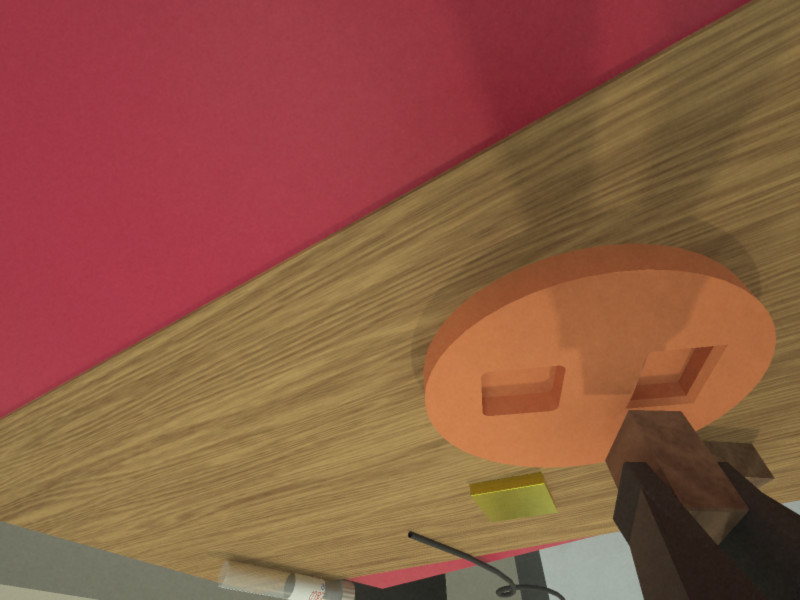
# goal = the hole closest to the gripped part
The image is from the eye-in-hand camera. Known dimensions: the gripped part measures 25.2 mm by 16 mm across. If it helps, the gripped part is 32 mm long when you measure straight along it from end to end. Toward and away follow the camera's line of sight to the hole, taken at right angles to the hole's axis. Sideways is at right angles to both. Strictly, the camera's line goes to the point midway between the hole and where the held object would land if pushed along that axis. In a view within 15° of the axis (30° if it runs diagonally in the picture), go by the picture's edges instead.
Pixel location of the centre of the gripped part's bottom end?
[640, 435]
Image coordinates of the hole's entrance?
[672, 379]
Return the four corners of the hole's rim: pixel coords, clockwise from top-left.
[652, 355], [718, 349], [689, 400], [632, 405]
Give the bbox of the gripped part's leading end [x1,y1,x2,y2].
[606, 409, 677, 458]
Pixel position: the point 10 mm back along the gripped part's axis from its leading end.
[655, 463]
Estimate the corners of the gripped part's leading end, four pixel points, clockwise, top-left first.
[629, 409], [677, 411], [650, 458], [606, 457]
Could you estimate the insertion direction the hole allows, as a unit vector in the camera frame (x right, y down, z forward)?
[0.00, -0.69, 0.73]
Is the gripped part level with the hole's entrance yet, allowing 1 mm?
No
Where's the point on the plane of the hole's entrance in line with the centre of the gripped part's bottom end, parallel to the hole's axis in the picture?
[623, 397]
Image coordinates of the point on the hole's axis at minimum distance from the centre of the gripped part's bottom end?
[694, 418]
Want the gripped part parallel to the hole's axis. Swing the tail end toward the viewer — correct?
No
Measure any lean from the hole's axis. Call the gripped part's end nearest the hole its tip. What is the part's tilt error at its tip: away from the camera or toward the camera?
The tip is off by 8.3° away from the camera.
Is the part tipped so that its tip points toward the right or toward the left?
Its tip points toward the left.
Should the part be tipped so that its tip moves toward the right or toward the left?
Its tip should move toward the right.
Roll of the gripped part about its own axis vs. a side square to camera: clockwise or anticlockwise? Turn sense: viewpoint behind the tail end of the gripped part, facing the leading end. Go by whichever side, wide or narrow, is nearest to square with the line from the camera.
Clockwise
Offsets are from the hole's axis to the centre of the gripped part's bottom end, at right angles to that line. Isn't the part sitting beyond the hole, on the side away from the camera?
Yes
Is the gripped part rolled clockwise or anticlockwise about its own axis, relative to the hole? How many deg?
9.4 deg clockwise
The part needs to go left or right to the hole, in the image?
Right
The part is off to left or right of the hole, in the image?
Left
